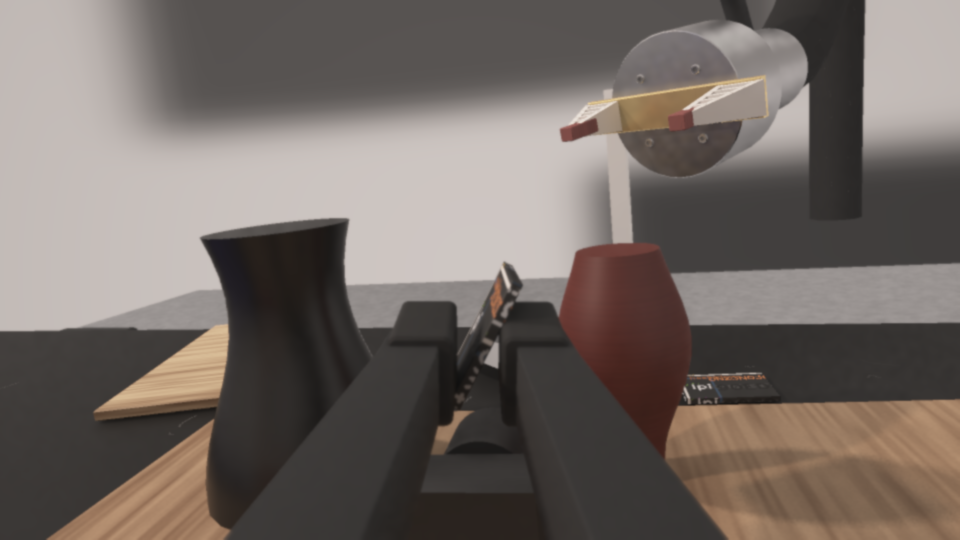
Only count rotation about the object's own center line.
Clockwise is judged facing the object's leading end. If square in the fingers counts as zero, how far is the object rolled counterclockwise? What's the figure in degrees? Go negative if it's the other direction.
26
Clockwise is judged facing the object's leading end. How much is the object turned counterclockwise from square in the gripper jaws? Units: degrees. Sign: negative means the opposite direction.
26
